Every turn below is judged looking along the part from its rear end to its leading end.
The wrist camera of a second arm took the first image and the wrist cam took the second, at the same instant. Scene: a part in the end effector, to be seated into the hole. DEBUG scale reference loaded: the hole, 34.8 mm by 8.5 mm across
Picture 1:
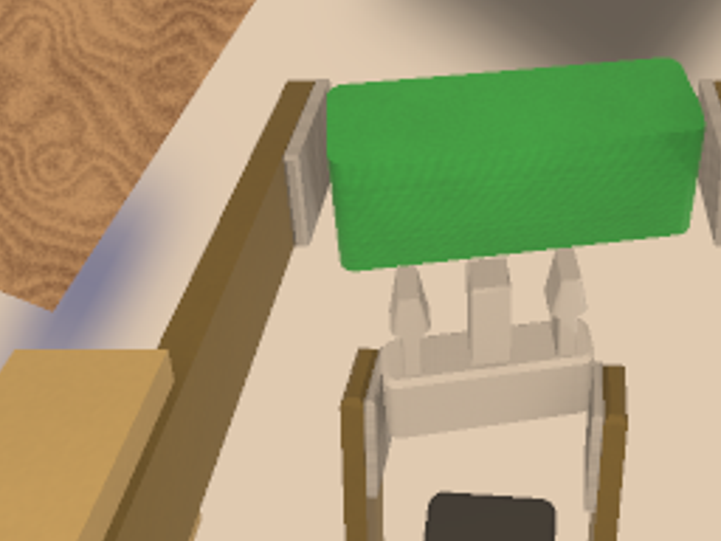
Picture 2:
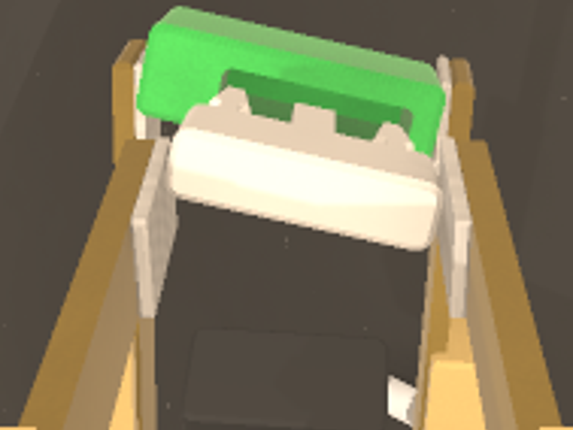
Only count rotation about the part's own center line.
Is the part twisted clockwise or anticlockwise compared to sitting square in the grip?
Clockwise
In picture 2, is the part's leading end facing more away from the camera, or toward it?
Away
